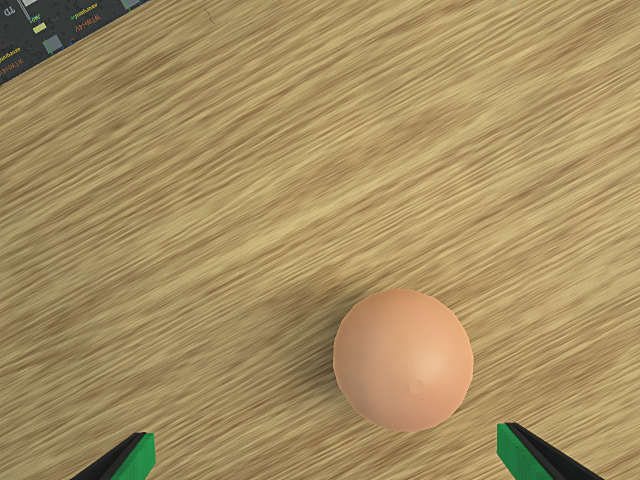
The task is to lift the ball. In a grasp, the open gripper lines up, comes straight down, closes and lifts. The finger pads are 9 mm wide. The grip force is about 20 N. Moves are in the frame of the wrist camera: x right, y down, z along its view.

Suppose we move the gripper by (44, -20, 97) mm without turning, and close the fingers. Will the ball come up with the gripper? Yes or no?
No

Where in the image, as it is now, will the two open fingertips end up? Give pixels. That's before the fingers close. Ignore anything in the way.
(321, 309) and (501, 305)

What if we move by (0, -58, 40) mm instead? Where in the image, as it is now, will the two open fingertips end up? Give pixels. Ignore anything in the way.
(199, 232) and (449, 225)

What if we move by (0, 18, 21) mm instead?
(181, 469) and (467, 462)

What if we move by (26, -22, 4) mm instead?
(254, 361) and (581, 352)

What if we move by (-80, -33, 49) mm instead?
(1, 298) and (235, 292)

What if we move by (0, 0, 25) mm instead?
(185, 409) and (463, 401)
